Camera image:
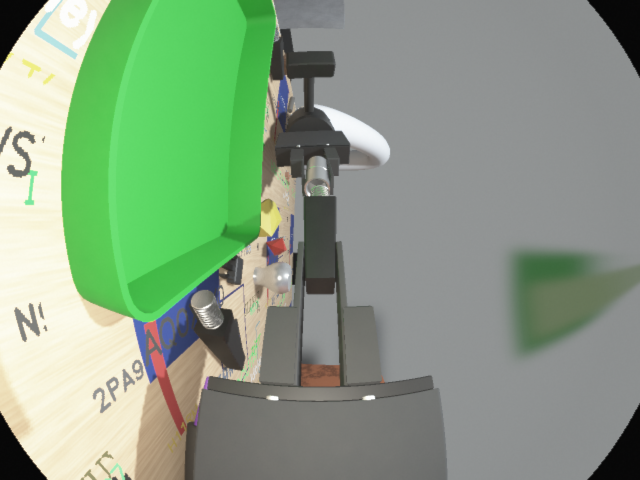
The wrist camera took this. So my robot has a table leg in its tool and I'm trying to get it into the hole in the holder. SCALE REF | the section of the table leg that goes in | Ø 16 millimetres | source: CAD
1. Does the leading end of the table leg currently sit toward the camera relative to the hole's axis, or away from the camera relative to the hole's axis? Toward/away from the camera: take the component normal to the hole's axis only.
toward
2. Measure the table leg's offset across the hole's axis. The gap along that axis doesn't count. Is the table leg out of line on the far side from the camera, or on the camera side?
On the camera side, 5.0 mm.
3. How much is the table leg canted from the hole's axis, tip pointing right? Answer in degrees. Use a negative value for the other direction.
0.0
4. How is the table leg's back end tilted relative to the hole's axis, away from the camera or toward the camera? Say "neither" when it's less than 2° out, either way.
neither
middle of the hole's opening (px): [317, 189]
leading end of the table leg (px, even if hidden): [319, 193]
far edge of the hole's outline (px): [317, 197]
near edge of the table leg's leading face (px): [320, 185]
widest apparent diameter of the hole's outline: 20 px
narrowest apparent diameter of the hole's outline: 17 px
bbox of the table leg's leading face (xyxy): [310, 185, 329, 200]
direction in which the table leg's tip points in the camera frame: [0.00, -0.68, 0.73]
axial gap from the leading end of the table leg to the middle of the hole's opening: 15.2 mm
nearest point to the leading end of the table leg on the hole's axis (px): [316, 198]
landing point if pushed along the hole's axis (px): [319, 184]
